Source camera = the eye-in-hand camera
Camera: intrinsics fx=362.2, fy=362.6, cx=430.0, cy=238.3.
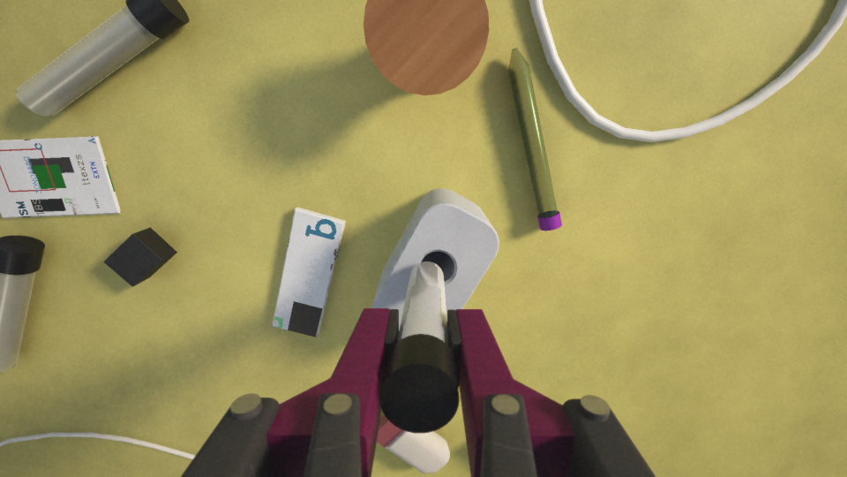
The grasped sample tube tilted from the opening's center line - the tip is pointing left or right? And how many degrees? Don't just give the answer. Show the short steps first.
Tip at (426, 276)
50 mm back along its center line: (422, 340)
If it were straight, that would be at (427, 352)
The difference has a component of 4.1 px left
At about 3.83 px/mm, that's 4.1 / 3.83 = 1.1 mm
Its back end leans asin(1.1 / 50) = 1° that way, so its tip points right
=> 1° right

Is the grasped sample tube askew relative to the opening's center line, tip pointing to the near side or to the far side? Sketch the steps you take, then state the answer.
If it were straight, the grasped sample tube would be seen about 23° from end-on
It's seen about 19° from end-on
Its back end leans 23 - 19 = 4° to the near side, so its tip points to the far side
=> far side

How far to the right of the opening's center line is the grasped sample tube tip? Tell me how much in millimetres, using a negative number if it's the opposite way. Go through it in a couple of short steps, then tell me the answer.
Tip at (426, 276), opening at (437, 268)
Gap along the axis ≈ 2.6 mm
Pushed straight in, it lands at (426, 274)
Its miss has a component of 10.7 px left
Scale that way ≈ 2.5 px/mm
Offset = 10.7 / 2.5 = 4.3 mm
=> -4.3

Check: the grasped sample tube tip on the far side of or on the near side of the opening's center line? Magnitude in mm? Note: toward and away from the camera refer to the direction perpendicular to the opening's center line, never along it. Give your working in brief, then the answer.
Tip at (426, 276), opening at (437, 268)
Gap along the axis ≈ 2.6 mm
Pushed straight in, it lands at (426, 274)
Its miss has a component of 5.1 px to the far side
Scale that way ≈ 2.32 px/mm
Offset = 5.1 / 2.32 = 2.2 mm
=> 2.2 mm to the far side

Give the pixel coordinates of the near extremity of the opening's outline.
(436, 252)

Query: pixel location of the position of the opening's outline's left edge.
(420, 269)

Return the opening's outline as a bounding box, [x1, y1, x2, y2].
[420, 252, 454, 284]

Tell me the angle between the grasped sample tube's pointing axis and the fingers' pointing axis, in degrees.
4

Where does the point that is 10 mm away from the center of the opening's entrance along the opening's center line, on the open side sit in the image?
(438, 278)

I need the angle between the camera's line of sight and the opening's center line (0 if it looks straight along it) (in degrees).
22

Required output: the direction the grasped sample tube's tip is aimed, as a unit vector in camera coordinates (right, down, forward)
[0.01, -0.23, 0.97]
